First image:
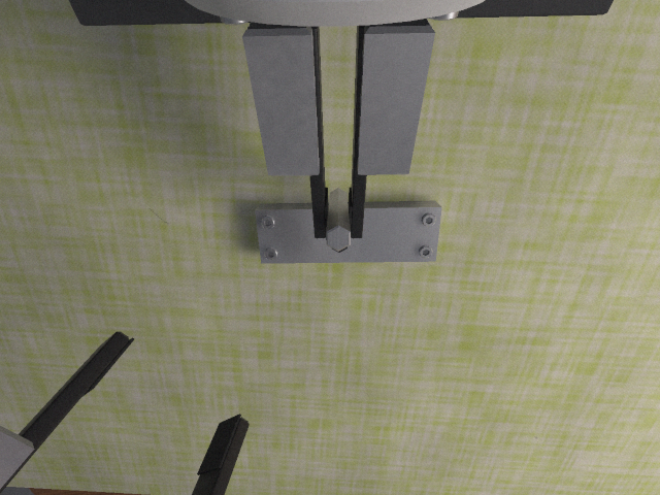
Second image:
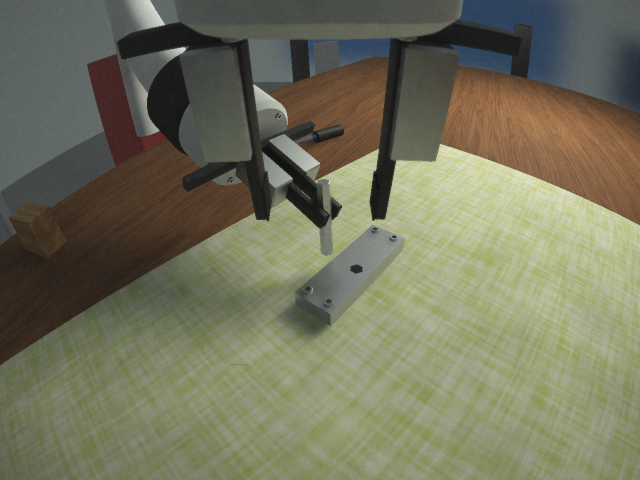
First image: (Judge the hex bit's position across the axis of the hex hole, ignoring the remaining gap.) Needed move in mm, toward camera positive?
-22.9 mm
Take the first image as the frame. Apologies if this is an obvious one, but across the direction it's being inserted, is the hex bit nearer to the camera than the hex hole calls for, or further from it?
nearer
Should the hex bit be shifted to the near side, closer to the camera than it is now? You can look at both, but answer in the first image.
No
